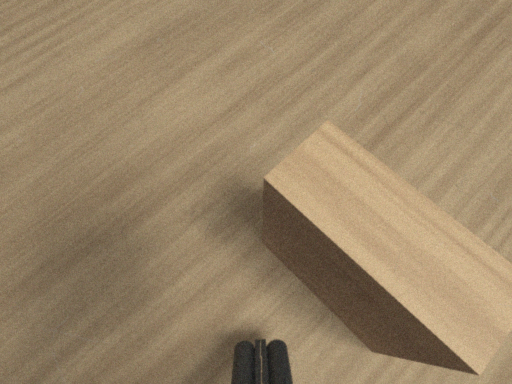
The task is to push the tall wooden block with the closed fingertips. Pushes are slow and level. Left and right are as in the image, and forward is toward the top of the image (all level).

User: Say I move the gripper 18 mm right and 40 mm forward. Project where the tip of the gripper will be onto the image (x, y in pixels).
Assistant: (305, 239)

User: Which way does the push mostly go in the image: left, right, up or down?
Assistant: up

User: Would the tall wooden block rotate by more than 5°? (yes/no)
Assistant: yes

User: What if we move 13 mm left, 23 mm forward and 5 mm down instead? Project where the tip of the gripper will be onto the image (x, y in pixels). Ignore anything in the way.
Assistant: (226, 284)

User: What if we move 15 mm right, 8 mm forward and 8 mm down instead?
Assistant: (300, 326)
